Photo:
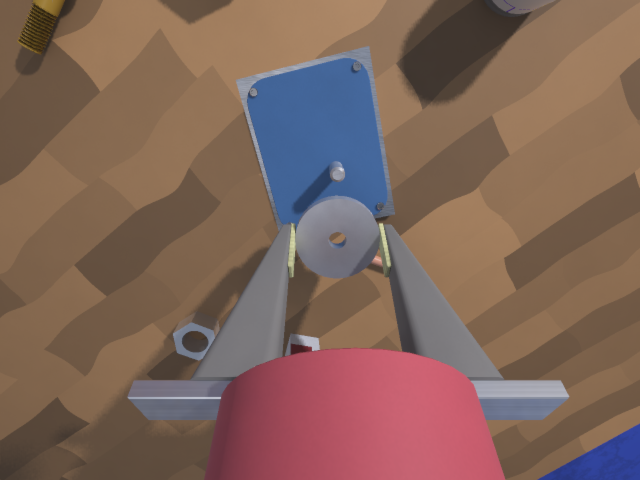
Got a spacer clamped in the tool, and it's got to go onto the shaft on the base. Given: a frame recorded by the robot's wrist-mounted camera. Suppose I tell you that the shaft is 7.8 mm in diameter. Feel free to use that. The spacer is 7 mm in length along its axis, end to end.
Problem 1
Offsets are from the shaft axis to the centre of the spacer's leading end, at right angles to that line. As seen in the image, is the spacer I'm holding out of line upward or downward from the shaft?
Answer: downward
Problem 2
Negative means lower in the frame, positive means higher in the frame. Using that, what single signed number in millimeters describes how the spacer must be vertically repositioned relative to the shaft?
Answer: +29.0 mm
